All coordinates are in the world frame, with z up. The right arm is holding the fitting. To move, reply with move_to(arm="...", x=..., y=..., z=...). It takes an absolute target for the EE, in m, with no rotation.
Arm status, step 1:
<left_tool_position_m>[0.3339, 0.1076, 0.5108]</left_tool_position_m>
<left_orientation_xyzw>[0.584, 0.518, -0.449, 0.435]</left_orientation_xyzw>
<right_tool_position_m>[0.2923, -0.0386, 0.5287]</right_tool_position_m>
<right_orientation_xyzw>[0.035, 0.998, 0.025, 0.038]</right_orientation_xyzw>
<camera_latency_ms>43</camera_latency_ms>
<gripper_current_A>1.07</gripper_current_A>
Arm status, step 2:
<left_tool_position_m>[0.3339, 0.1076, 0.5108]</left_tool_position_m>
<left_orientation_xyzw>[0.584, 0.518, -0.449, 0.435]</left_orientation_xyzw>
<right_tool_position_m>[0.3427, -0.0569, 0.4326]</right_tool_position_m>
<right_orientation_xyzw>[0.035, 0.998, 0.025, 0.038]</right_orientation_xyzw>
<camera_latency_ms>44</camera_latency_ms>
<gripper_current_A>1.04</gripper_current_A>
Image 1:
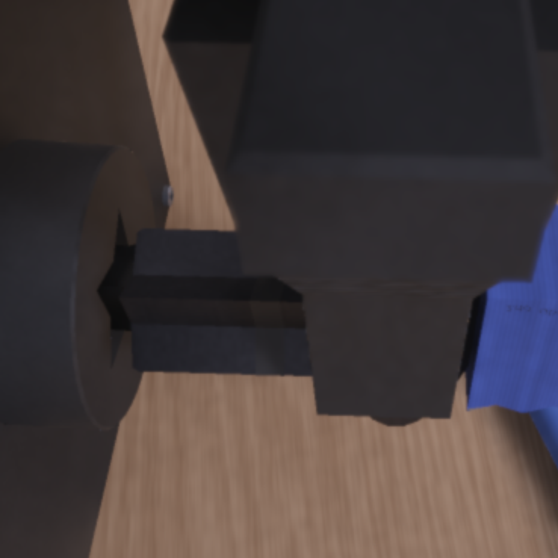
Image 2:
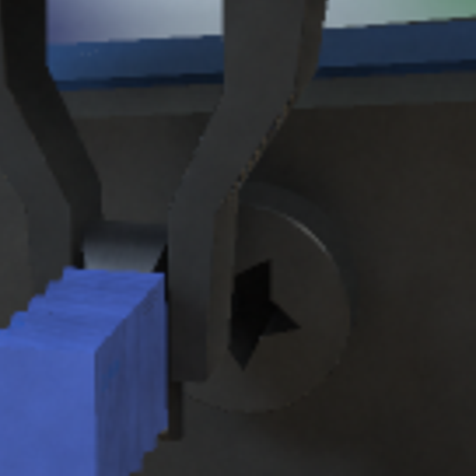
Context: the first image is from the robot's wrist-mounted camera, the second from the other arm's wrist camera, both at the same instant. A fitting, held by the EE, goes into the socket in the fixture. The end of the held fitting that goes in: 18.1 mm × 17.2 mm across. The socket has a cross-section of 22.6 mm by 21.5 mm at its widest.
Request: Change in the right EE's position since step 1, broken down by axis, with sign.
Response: [0.0504, -0.0183, -0.0961]
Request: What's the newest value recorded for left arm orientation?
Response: [0.584, 0.518, -0.449, 0.435]
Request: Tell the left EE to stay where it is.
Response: move_to(arm="left", x=0.3339, y=0.1076, z=0.5108)
